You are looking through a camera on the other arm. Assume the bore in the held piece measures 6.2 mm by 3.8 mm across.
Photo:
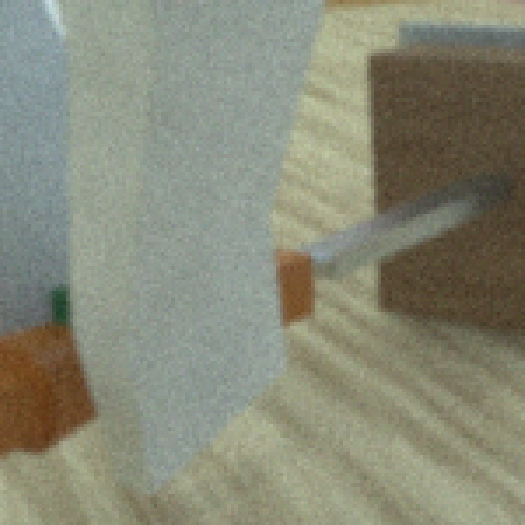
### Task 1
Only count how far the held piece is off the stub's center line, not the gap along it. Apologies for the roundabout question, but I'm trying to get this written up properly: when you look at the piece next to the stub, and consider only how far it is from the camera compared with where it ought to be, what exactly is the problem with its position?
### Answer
It's too close to the camera
